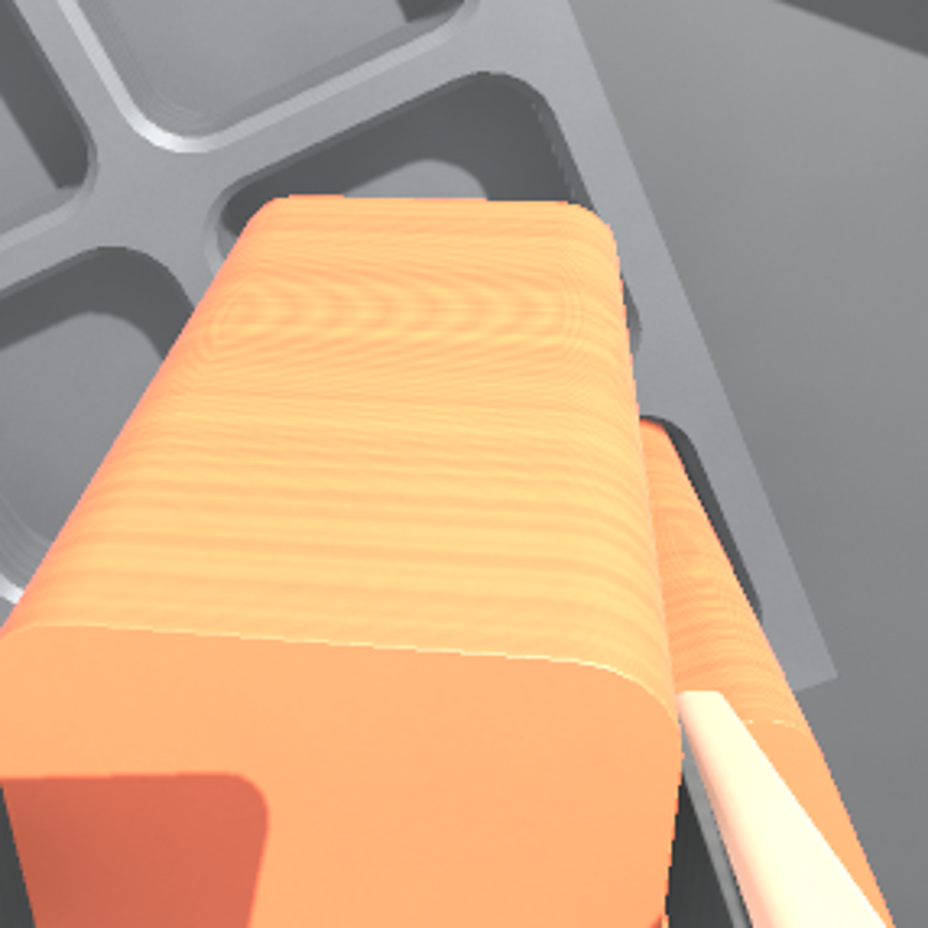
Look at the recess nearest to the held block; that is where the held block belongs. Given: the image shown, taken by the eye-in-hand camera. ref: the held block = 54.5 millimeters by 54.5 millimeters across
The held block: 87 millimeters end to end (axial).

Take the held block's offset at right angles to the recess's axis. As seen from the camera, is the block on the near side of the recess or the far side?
far

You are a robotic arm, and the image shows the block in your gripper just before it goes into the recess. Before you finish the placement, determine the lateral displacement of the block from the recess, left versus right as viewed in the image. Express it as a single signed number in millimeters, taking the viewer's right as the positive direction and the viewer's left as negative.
-1 mm

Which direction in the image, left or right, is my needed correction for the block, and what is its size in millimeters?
Right, 1 mm

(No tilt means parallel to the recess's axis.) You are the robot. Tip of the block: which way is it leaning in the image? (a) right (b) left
a

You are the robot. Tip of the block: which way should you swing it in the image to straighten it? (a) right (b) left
b

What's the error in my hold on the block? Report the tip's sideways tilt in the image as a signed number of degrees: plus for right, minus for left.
8.7°

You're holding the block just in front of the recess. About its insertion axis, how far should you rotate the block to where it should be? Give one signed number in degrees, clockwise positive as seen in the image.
-23.8°

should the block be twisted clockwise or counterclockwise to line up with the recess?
counterclockwise

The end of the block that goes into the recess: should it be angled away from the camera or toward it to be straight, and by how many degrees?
Away from the camera, 2.3°

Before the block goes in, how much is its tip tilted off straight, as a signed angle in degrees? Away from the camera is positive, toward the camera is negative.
-2.3°

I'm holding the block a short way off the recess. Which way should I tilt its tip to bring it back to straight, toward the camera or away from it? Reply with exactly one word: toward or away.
away
